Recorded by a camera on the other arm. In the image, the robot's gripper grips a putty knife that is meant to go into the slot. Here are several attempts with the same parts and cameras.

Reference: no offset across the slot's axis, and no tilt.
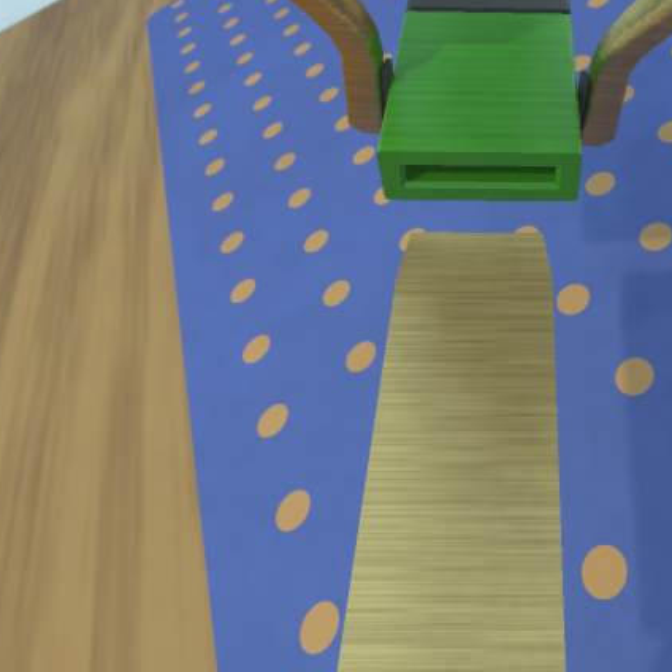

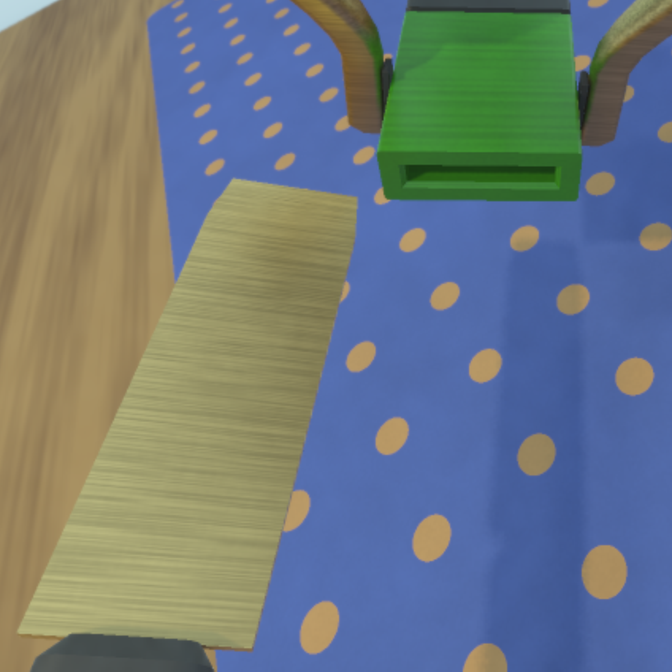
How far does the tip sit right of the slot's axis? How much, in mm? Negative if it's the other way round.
-29.2
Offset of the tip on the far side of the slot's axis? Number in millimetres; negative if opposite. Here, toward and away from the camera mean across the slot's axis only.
8.6
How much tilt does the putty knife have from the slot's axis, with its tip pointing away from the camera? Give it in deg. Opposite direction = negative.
1
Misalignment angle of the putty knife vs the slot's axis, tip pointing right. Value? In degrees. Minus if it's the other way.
2
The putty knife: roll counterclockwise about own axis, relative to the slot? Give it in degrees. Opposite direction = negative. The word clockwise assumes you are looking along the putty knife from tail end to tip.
-11

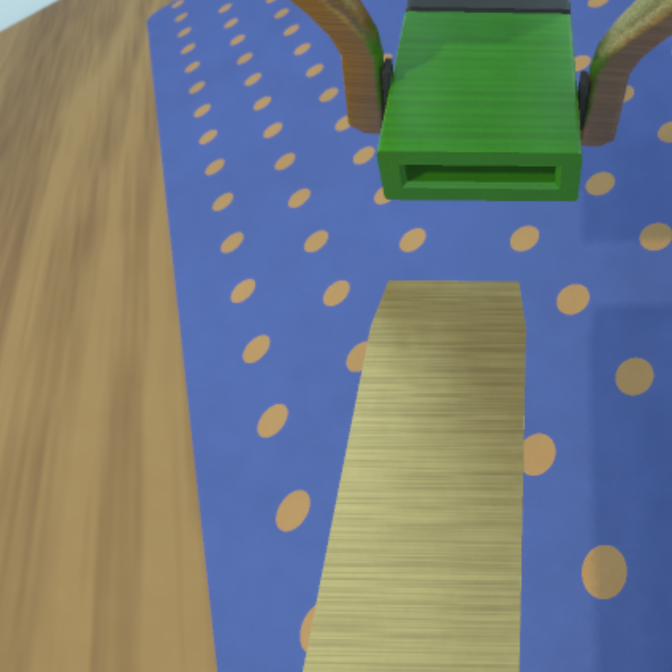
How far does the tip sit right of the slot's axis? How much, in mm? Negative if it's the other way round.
-3.1
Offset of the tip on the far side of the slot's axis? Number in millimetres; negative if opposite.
5.8
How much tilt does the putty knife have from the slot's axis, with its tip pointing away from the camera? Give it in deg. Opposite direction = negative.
1
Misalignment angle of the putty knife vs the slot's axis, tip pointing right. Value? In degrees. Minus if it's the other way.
1
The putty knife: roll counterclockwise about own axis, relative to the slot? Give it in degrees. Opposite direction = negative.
2

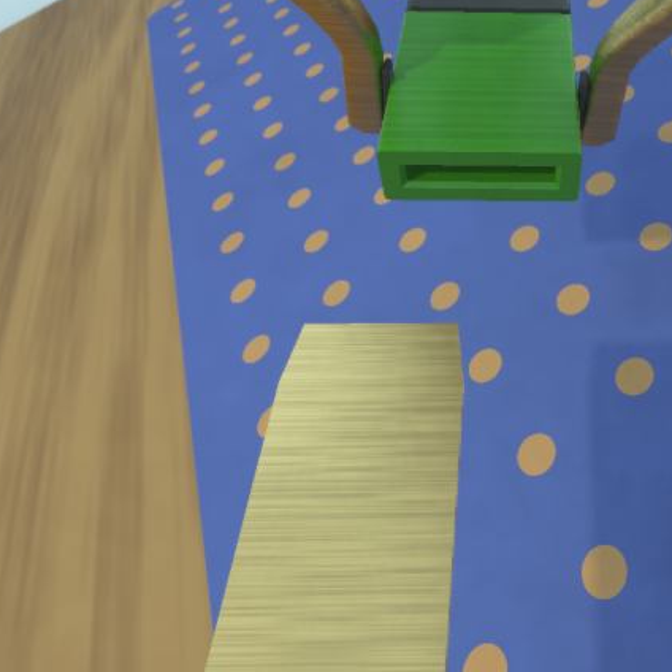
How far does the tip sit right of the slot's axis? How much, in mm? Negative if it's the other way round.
-12.1
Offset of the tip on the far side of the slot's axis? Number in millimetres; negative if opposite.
-2.7
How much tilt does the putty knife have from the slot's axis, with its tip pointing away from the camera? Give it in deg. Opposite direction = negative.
0
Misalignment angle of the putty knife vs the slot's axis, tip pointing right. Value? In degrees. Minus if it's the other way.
0
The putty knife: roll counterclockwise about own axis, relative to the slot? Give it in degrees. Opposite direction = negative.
2

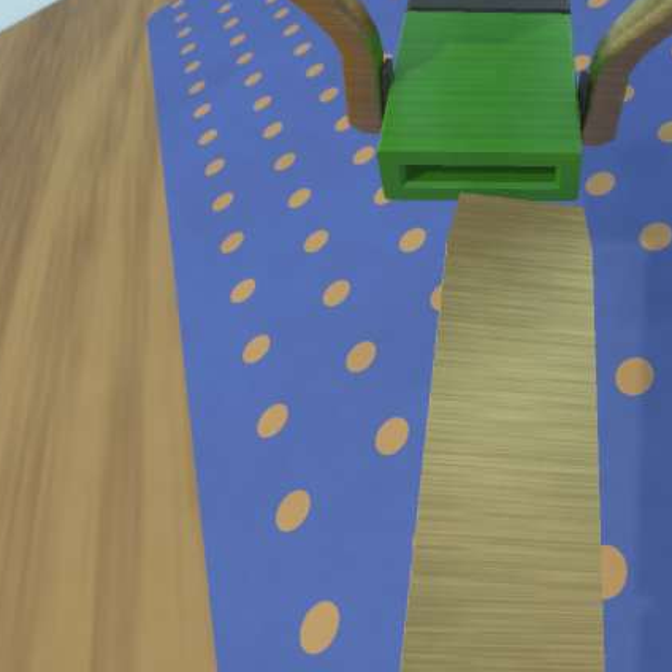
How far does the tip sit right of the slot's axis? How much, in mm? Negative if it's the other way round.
6.8
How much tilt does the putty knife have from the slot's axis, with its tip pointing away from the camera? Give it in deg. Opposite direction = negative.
-9
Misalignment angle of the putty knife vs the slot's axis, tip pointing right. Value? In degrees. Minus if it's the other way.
2
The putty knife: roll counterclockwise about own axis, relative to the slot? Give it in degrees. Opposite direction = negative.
-9

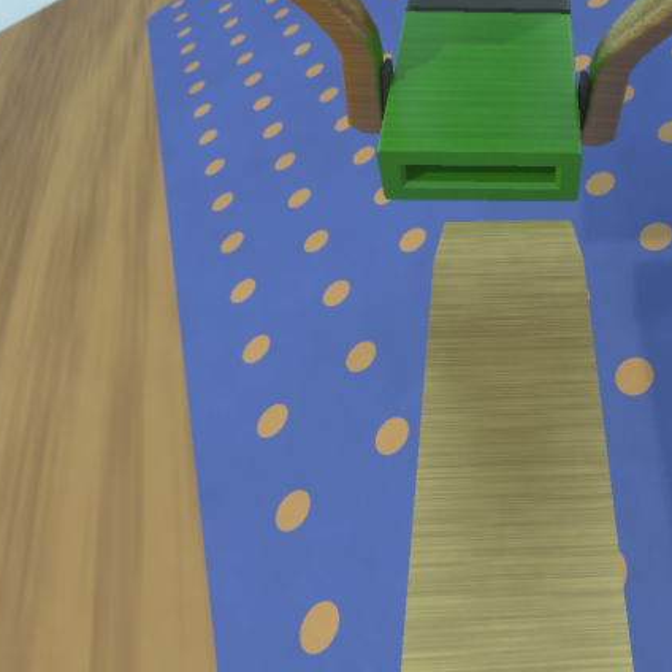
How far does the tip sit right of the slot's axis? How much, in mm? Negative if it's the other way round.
4.7
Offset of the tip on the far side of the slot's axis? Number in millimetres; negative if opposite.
1.9
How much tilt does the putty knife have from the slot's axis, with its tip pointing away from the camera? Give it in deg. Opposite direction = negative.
4
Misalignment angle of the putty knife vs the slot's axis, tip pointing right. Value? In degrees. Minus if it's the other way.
-2
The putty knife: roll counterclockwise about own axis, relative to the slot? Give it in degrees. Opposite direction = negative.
0

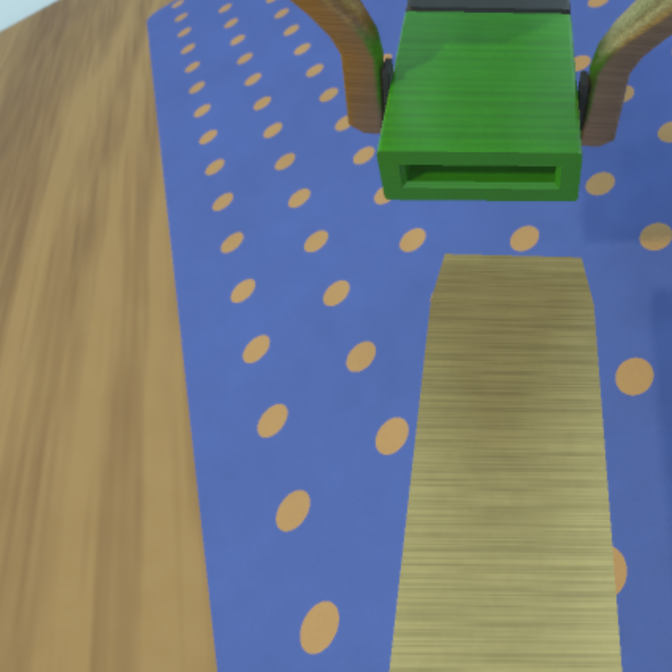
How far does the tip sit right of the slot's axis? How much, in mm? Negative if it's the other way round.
5.5
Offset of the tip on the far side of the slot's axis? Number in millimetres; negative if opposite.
-1.9
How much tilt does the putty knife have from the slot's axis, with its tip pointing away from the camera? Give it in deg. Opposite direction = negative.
0
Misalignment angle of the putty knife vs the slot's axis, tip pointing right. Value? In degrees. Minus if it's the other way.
0
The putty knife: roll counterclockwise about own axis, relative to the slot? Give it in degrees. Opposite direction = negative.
-2
